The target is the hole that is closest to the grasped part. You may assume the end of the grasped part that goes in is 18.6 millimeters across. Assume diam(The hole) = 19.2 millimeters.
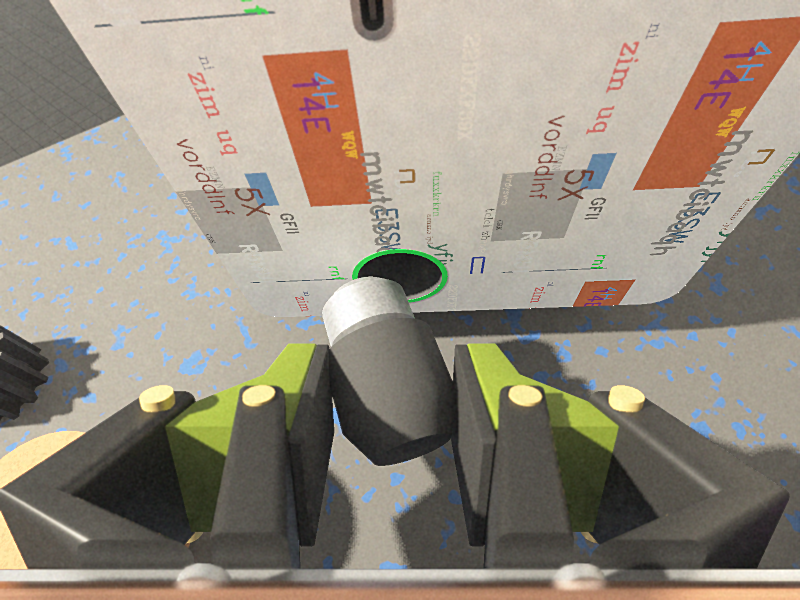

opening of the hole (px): (399, 278)
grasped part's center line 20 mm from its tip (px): (387, 374)
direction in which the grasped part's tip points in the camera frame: [-0.31, -0.82, 0.49]
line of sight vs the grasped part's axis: 58°
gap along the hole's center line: 4 mm
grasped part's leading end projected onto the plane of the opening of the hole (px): (361, 278)
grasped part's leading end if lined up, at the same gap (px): (400, 295)
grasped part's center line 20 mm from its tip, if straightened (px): (356, 379)
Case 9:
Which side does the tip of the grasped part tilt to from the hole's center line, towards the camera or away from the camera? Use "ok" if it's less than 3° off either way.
ok
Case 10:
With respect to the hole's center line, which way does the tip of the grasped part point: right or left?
left
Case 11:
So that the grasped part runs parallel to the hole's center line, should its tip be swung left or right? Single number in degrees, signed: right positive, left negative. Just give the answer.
18
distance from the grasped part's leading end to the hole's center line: 9 mm
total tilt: 18°
